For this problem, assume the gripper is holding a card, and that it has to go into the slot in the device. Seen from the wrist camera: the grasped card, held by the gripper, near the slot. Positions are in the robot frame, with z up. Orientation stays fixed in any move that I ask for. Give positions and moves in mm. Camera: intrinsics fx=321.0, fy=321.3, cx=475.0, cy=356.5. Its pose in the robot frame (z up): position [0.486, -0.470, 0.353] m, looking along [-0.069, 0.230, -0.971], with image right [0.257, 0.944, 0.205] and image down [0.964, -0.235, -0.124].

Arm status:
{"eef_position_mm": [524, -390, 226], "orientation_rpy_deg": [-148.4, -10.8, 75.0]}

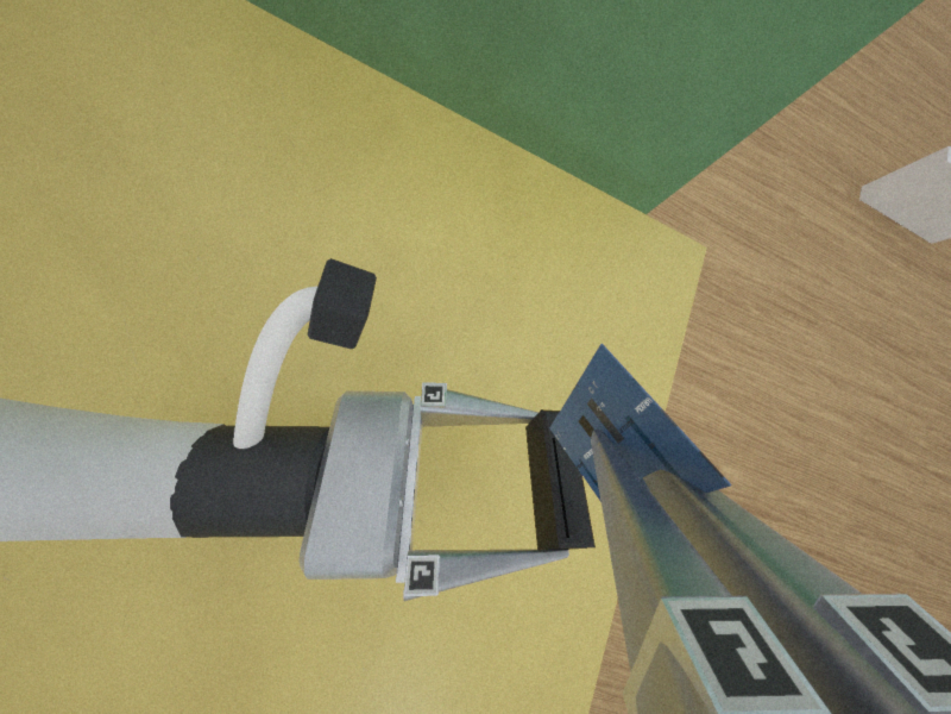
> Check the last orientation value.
[-148.4, -10.8, 75.0]

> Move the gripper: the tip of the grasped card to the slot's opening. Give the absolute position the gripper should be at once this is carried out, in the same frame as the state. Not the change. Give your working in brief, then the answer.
Now at [524, -390, 226]
Move by [10, -6, -16]
x: 524 + 10 = 534
y: -390 - 6 = -396
z: 226 - 16 = 210
Final answer: [534, -396, 210]

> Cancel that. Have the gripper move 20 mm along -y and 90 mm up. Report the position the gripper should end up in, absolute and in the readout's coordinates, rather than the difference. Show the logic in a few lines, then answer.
Now at [524, -390, 226]
Move by [0, -20, 90]
x: 524 + 0 = 524
y: -390 - 20 = -410
z: 226 + 90 = 316
Final answer: [524, -410, 316]
